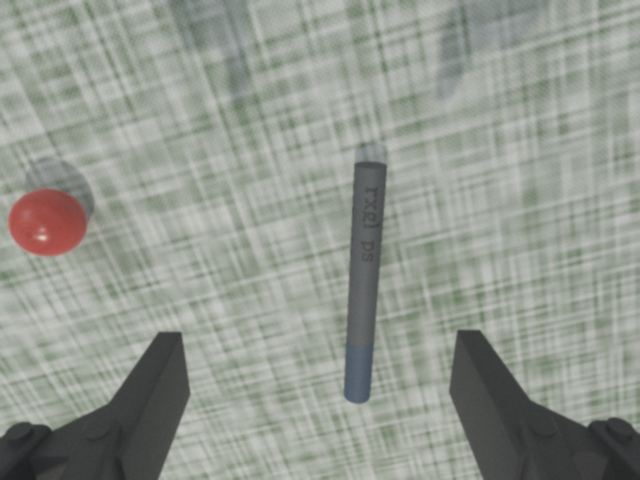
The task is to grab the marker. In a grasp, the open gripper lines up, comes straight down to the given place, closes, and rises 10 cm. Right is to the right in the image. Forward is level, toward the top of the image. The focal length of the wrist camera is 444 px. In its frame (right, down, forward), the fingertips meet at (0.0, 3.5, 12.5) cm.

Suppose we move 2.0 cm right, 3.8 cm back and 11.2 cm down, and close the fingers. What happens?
It's held firmly, and lifts cleanly.
